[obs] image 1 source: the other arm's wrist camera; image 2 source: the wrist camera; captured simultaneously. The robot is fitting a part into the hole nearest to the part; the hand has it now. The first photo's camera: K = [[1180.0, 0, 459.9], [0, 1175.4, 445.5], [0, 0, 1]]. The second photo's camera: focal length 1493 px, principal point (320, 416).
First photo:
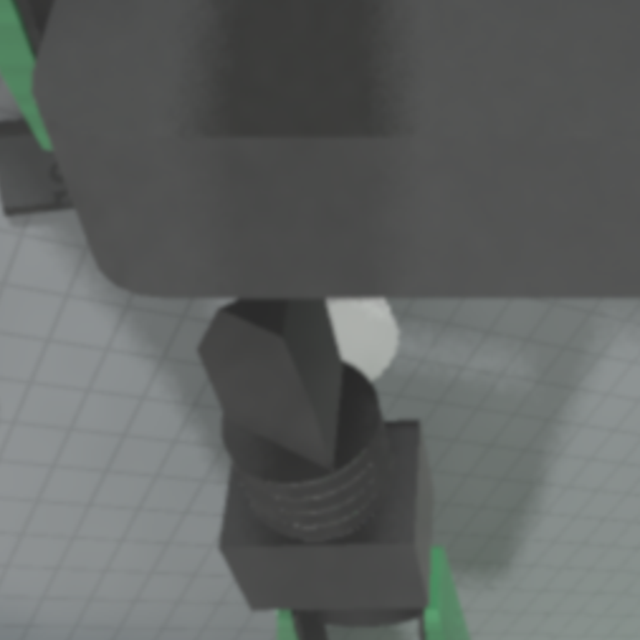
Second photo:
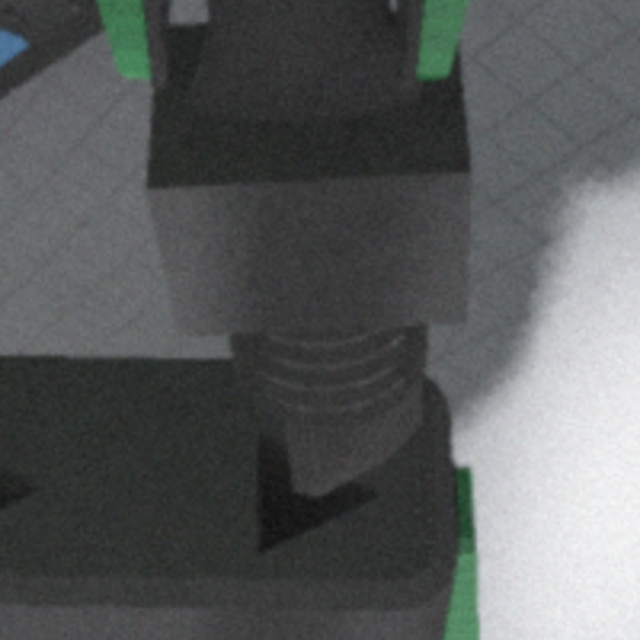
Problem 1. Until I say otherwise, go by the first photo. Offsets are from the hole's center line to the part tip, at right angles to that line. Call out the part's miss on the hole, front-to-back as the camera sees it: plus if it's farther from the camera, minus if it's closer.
-1.8 mm

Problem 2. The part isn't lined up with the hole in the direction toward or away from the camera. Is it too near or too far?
Too near

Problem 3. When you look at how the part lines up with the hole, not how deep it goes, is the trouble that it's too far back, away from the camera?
No

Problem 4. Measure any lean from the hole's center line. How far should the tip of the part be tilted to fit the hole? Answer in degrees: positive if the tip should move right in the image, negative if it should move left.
+5°

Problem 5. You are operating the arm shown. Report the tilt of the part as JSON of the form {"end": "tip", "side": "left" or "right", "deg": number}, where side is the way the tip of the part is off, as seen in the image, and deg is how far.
{"end": "tip", "side": "left", "deg": 5}

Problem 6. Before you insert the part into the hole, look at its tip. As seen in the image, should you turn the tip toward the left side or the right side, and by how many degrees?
The right side, 5 degrees

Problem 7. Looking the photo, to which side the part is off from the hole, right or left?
Left

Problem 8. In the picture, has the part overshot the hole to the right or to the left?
It has overshot to the left.

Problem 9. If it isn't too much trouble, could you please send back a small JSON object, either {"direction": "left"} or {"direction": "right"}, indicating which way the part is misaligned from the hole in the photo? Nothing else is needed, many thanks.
{"direction": "left"}
